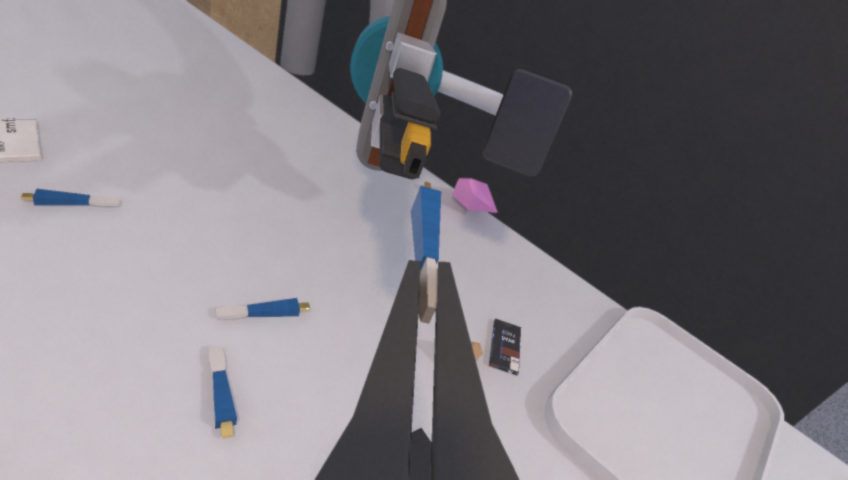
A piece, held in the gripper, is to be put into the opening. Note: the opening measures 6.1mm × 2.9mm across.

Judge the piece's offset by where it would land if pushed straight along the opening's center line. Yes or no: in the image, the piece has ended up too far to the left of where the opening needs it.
No
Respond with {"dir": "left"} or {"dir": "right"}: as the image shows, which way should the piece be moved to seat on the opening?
{"dir": "left"}
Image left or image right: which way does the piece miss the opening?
Image right
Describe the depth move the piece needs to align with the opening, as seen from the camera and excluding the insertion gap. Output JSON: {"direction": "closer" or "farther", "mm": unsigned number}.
{"direction": "closer", "mm": 1.5}
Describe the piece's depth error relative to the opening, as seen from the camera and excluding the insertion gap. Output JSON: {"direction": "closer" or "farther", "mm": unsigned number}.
{"direction": "farther", "mm": 1.5}
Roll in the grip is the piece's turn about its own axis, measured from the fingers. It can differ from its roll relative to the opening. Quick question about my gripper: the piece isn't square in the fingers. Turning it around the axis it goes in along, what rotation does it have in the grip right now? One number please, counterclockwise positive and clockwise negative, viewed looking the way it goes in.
-17°
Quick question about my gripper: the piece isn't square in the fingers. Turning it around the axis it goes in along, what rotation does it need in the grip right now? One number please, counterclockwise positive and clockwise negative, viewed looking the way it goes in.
17°
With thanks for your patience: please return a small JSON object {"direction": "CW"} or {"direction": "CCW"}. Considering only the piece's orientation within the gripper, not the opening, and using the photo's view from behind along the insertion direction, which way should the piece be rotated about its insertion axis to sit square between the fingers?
{"direction": "CCW"}
